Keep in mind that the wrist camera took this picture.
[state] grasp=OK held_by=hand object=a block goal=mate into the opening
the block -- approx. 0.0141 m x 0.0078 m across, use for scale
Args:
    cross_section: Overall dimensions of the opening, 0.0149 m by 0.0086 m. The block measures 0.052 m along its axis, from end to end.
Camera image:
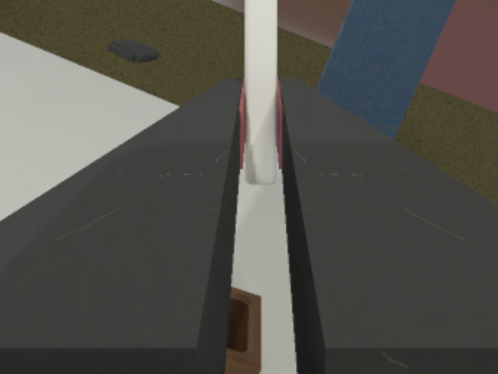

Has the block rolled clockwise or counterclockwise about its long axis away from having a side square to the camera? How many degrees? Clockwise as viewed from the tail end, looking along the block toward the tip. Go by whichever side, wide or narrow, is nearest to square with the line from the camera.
0°
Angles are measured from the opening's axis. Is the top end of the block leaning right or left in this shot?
Left.
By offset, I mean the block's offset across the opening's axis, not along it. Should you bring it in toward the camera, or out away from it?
In toward the camera
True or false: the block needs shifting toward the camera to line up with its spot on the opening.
True
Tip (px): (260, 173)
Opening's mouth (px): (230, 318)
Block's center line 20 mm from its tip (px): (260, 100)
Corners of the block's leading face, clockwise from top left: (249, 163), (272, 163), (273, 184), (248, 184)
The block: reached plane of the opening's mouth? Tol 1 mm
No
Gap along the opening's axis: 19.0 mm
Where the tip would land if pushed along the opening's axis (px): (236, 234)
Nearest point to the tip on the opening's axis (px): (261, 243)
